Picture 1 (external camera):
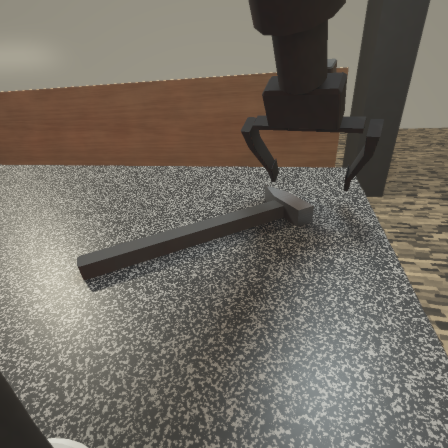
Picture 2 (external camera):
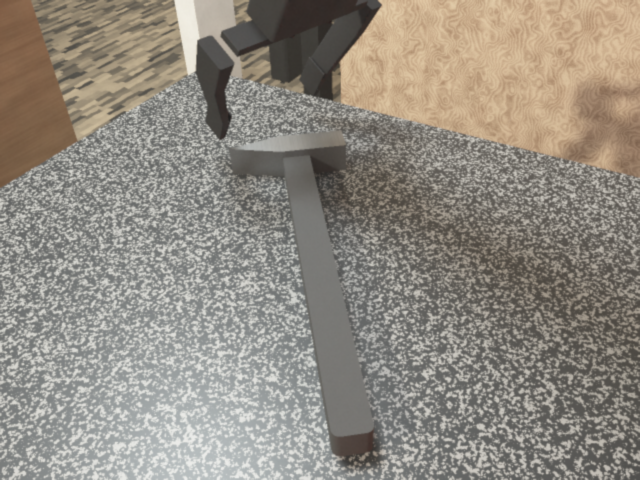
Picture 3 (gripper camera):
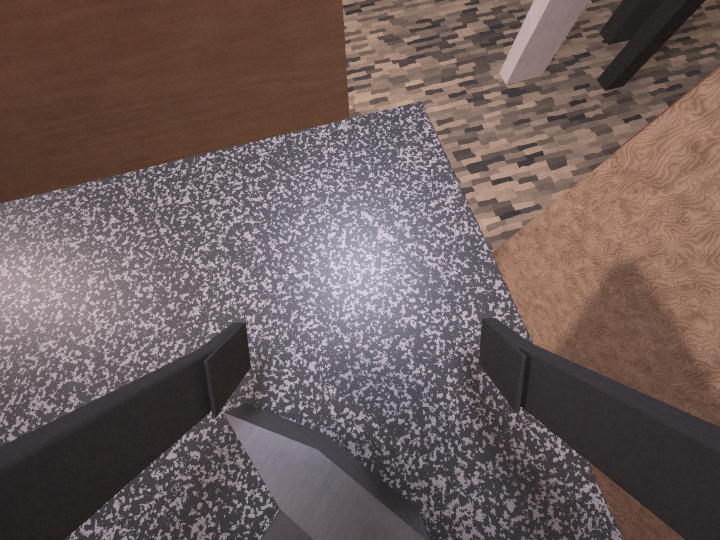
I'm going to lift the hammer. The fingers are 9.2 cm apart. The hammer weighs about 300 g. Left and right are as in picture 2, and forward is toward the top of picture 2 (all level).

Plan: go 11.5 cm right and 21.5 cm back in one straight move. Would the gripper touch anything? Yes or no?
Yes
